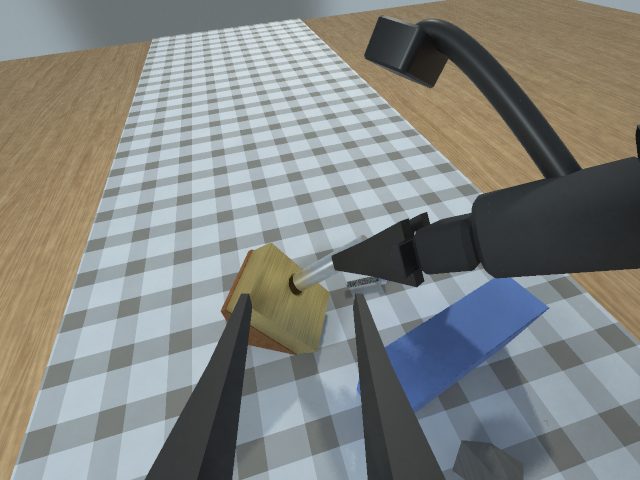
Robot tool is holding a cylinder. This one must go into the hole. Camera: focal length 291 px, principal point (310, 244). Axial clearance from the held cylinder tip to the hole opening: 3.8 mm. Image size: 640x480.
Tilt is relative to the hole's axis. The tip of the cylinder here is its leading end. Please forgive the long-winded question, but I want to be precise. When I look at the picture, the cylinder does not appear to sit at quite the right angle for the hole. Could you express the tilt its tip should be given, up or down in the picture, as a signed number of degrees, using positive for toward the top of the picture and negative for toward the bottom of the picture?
+10.5°

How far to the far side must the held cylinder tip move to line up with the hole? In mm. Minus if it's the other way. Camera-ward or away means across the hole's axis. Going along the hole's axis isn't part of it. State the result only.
0.2
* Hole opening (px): (297, 284)
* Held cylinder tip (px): (299, 282)
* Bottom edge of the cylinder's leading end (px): (303, 291)
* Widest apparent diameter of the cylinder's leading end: 19 px
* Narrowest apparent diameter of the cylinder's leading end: 11 px
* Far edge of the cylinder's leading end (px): (304, 281)
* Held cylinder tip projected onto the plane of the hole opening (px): (296, 283)
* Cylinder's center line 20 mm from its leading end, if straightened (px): (315, 277)
